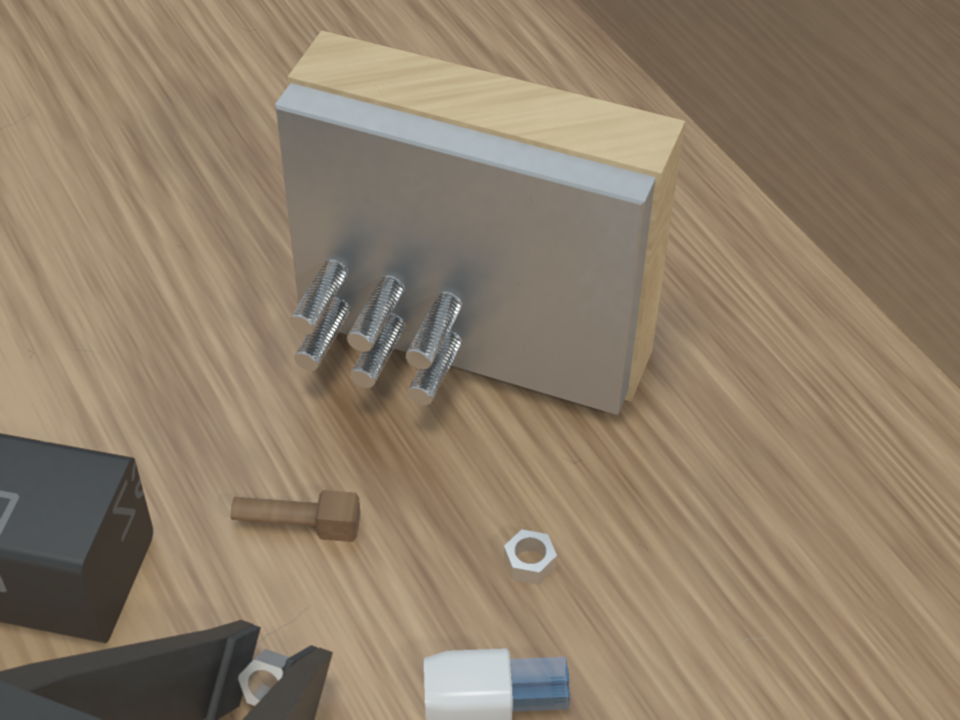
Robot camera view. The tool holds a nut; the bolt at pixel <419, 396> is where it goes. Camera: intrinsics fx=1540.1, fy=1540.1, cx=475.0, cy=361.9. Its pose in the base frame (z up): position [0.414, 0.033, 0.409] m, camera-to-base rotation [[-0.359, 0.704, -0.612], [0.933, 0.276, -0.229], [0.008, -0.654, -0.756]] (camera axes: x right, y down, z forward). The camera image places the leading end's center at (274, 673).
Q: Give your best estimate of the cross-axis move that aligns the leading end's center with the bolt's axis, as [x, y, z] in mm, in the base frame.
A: [0.0, 2.5, 9.3]
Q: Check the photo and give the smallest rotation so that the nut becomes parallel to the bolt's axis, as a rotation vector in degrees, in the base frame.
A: [0, 32, -2]
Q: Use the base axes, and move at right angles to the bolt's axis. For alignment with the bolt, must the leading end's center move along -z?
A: No
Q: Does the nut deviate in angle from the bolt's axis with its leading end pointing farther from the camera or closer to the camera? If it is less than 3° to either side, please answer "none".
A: Farther
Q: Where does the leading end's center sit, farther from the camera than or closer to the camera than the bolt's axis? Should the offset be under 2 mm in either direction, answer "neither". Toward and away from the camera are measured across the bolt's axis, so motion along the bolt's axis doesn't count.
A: Farther
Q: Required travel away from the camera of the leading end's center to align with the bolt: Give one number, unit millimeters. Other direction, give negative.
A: -9.6
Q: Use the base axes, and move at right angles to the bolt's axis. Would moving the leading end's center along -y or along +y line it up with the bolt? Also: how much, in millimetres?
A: +y, 2.5 mm
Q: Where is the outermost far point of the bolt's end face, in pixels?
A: (415, 403)
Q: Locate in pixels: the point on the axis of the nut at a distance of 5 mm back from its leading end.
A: (266, 682)
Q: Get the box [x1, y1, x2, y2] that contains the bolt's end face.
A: [407, 387, 431, 405]
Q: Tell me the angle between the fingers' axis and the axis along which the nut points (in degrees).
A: 14°
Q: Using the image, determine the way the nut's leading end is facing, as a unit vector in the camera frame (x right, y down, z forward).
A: [0.28, -0.26, 0.93]
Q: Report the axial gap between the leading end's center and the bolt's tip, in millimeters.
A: 92.7 mm
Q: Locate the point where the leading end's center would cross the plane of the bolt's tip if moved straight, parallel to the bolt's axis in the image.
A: (412, 414)
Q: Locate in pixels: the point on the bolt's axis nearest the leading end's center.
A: (280, 658)
